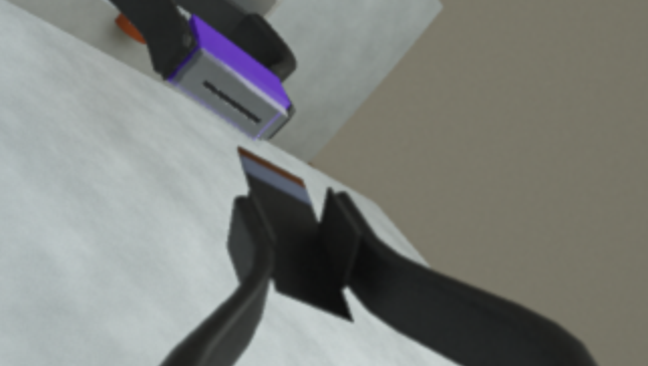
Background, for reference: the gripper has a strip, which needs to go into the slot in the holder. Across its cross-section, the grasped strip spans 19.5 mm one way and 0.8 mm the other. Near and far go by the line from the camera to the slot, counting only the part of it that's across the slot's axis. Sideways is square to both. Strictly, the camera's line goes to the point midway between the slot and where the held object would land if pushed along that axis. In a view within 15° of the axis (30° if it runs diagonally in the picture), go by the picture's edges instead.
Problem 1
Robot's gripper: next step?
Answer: Twist the strip 6.3° clockwise, as seen from its tail end. Move the strip 4.4 mm to the left and 2.9 mm nearer to the camera. Then push it straight in.
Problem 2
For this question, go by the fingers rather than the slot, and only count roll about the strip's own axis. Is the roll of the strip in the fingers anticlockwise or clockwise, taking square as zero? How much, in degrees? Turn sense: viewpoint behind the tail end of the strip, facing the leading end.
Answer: 28.2° clockwise
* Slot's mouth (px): (232, 103)
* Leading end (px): (270, 164)
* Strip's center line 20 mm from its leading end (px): (289, 220)
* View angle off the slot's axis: 31.4°
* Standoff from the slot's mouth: 26.1 mm
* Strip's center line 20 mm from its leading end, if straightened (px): (289, 220)
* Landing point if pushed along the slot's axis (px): (251, 107)
